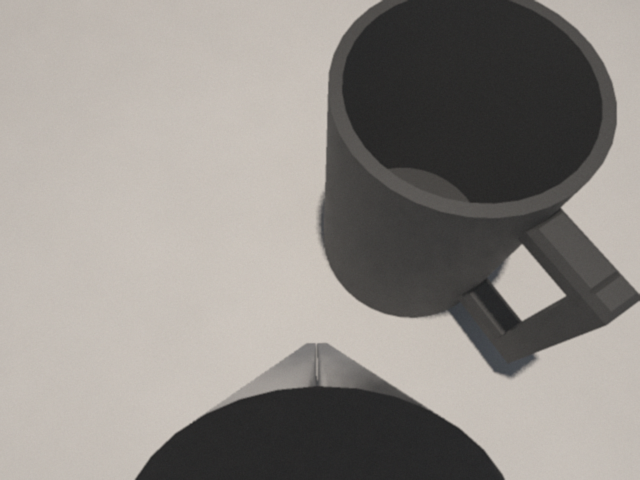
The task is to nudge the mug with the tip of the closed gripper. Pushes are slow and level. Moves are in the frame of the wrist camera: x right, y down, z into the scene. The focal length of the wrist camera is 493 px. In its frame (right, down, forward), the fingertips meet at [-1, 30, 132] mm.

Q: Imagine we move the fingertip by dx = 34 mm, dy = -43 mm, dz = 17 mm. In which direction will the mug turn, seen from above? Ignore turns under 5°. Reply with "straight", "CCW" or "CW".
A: straight

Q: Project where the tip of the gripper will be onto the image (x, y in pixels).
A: [428, 198]

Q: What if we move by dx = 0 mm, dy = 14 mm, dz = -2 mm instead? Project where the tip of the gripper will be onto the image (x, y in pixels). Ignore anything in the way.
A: [316, 407]

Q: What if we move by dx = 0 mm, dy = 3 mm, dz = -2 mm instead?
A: [316, 366]

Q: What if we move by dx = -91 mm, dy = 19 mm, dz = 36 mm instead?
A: [50, 383]
